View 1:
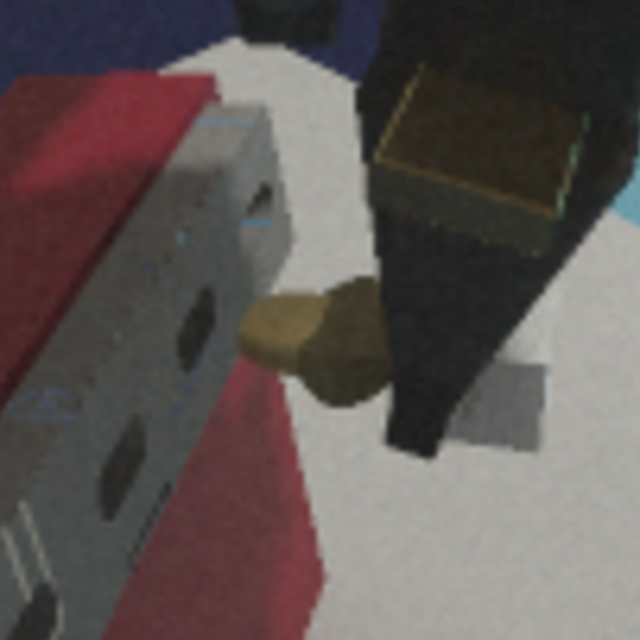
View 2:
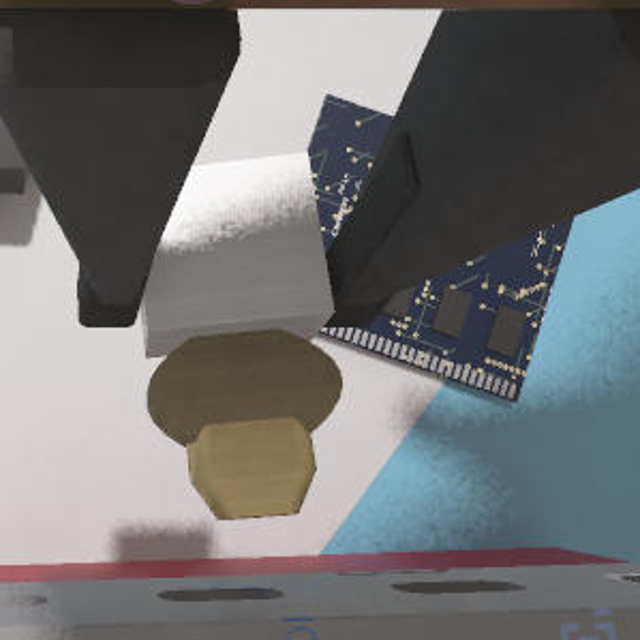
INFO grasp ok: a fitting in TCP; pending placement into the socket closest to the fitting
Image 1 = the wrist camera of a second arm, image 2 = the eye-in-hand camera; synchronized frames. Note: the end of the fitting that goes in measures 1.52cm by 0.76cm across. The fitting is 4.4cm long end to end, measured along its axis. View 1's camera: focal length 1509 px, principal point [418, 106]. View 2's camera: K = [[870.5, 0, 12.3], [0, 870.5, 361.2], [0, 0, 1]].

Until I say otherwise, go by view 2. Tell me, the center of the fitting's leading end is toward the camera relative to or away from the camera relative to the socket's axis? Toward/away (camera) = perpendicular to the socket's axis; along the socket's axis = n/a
Toward

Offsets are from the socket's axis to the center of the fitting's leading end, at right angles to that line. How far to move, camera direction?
2.9 mm away from the camera.

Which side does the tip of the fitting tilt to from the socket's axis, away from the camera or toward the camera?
Toward

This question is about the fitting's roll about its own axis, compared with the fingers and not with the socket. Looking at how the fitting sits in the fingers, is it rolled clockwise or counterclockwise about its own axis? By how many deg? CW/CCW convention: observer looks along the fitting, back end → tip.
7 deg clockwise

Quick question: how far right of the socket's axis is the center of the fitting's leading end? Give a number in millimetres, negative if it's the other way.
+5.0

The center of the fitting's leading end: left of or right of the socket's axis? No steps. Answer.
Right

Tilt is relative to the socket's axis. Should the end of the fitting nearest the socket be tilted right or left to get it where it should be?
left

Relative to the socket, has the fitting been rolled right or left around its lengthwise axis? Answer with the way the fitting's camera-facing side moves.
Left
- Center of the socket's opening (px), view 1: [198, 328]
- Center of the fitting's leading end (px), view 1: [246, 326]
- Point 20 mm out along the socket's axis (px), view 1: [325, 333]
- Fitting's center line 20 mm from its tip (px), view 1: [382, 343]
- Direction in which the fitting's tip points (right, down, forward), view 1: [-0.99, -0.10, 0.14]
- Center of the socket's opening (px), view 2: [220, 594]
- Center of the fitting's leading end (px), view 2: [257, 516]
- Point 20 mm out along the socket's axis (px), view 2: [212, 435]
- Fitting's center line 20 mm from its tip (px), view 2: [236, 359]
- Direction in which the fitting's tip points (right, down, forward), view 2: [0.07, 0.97, -0.24]
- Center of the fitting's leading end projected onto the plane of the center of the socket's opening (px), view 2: [262, 599]
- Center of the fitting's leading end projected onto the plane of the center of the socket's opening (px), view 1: [183, 324]
